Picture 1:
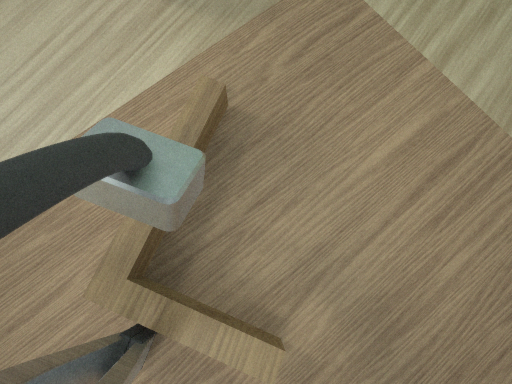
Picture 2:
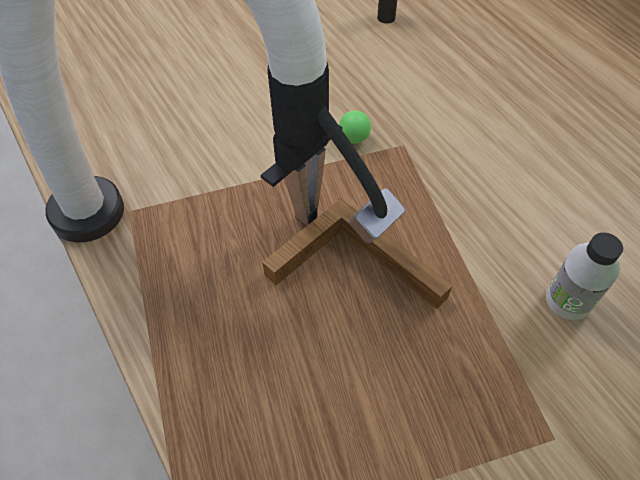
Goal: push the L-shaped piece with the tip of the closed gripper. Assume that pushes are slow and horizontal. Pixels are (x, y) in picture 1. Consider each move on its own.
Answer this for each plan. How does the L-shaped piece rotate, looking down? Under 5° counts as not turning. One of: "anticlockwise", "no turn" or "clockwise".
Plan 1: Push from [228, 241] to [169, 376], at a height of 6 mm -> clockwise
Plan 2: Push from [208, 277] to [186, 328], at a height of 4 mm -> clockwise
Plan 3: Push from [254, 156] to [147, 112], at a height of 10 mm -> anticlockwise
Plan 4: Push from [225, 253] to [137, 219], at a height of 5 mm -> no turn
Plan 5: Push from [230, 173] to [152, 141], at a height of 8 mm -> anticlockwise
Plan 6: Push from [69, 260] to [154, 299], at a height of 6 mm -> anticlockwise
